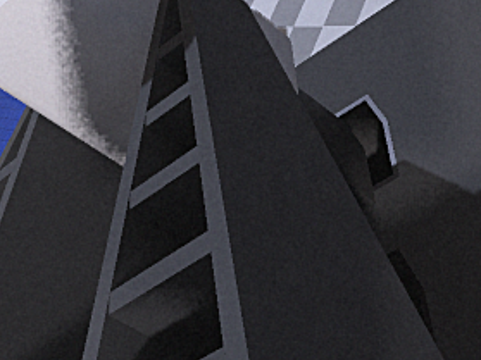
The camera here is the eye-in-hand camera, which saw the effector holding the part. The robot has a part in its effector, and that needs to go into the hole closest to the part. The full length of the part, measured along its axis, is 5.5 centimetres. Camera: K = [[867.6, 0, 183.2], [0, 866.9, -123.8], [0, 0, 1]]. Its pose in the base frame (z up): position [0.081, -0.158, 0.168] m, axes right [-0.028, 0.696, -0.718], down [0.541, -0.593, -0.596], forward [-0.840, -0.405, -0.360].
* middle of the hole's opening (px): [346, 154]
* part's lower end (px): [327, 182]
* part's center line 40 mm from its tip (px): [108, 26]
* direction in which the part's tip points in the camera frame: [0.72, 0.60, 0.36]
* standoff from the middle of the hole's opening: 0.006 m
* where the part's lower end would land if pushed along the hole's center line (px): [357, 203]

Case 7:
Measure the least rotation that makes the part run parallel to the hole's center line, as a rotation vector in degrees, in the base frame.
[0, 0, 0]

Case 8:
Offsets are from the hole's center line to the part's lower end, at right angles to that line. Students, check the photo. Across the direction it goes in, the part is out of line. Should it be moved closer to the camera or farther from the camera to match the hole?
Farther

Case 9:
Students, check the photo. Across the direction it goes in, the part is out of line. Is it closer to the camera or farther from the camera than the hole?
Closer

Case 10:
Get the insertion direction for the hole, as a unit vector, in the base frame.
[0.00, 0.00, -1.00]

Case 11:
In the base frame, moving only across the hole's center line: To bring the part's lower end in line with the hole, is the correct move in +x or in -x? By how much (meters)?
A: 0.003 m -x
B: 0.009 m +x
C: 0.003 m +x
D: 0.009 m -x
D

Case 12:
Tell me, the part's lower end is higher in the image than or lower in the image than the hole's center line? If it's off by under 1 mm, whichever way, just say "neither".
lower

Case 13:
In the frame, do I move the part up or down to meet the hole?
up
